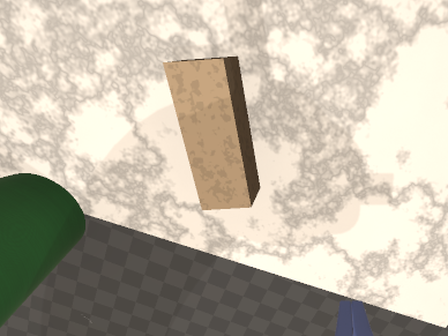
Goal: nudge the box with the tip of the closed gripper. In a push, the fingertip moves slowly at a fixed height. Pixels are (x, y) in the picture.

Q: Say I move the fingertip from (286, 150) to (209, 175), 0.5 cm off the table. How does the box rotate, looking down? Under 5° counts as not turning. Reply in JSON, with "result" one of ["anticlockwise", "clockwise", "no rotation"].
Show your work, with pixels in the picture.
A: In the picture, it goes mostly left.
The center of mass is at (219, 135). Projected to the push's height, it's at (224, 131).
The push's line passes below the center of mass.
Pushing left, below the center of mass, turns it clockwise.
Answer: {"result": "clockwise"}
